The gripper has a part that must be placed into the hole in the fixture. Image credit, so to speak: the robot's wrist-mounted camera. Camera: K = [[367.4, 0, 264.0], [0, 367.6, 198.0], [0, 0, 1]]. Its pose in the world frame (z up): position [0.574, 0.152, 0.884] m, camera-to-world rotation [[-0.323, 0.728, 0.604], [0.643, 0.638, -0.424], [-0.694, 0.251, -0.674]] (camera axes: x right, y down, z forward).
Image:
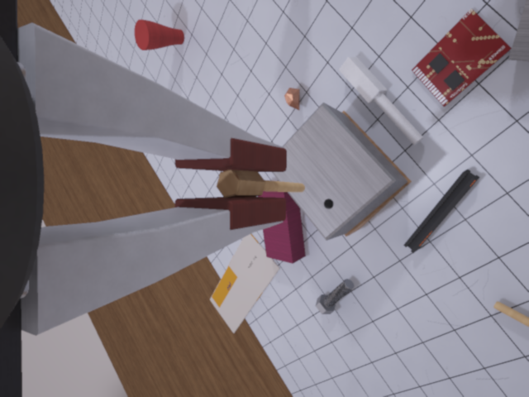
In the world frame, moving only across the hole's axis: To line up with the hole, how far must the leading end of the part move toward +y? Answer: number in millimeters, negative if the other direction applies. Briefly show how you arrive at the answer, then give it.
Move toward the bottom of the picture ≈ 10.6 mm, along [0.71, 0.67, 0.21]
Move further from the camera ≈ 0.8 mm, along [0.62, -0.74, 0.27]
y: 10.6 × 0.67 + 0.8 × -0.74 = 6.5 mm
Answer: 6.5

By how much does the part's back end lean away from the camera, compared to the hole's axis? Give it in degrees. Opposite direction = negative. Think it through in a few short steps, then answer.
If it were straight, the part would be seen about 25° from end-on
It's seen about 24° from end-on
Its back end leans 25 - 24 = 1° nearer to the camera, so its leading end points further from the camera
Answer: -1

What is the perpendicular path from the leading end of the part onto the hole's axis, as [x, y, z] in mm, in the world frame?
[8.0, 6.6, 2.5]

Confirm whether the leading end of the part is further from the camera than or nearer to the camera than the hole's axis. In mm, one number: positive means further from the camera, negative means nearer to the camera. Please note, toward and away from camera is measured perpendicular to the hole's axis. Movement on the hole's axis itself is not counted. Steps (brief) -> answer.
Leading end at (301, 187), hole at (328, 203)
Gap along the axis ≈ 43.4 mm
Pushed straight in, it lands at (328, 187)
Its miss has a component of 1.2 px nearer to the camera
Scale that way ≈ 1.45 px/mm
Offset = 1.2 / 1.45 = 0.8 mm
Answer: -0.8

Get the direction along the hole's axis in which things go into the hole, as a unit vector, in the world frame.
[0.34, -0.06, -0.94]

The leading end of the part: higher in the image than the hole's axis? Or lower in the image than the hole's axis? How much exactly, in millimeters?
10.6 mm higher

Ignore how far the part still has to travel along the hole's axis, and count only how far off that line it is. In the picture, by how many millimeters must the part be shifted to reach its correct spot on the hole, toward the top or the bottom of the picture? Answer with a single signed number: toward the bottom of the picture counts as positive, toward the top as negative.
+10.6 mm
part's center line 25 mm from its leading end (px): (280, 186)
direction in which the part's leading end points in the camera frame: [0.50, 0.00, 0.87]
